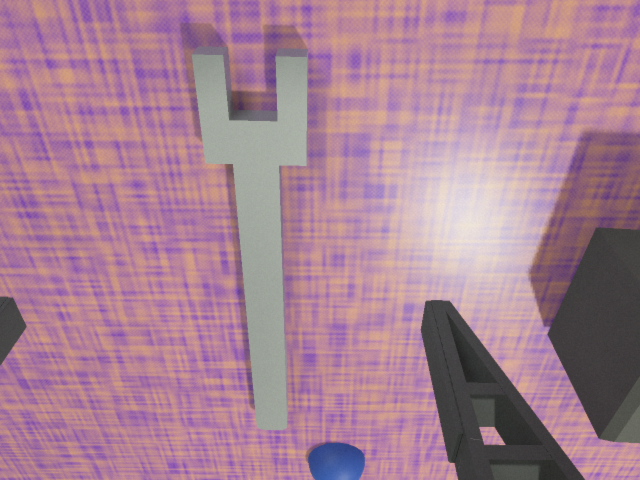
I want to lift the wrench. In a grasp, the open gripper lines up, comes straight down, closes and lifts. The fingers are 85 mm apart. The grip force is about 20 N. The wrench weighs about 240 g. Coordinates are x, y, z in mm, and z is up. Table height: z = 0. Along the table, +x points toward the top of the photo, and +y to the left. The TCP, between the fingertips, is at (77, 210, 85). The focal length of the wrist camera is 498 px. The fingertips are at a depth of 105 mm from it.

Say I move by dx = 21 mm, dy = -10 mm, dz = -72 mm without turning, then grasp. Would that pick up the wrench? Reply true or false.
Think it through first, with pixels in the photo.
Open fingertips: (148, 98) and (426, 99)
Their height above the table: 13 mm
Way in: clear.
Between the pads: nothing. They close 4 mm short of it.
Answer: false

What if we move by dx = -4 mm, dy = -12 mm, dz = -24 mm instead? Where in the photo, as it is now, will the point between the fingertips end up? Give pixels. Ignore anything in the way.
(287, 260)

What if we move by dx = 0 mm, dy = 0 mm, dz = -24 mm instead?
(237, 246)

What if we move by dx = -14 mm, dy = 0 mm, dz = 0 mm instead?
(228, 359)

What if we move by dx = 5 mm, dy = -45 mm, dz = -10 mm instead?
(430, 267)

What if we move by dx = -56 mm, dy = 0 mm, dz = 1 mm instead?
(243, 465)

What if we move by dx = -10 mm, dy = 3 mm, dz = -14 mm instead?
(221, 305)

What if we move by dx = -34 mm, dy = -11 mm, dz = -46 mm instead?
(290, 289)
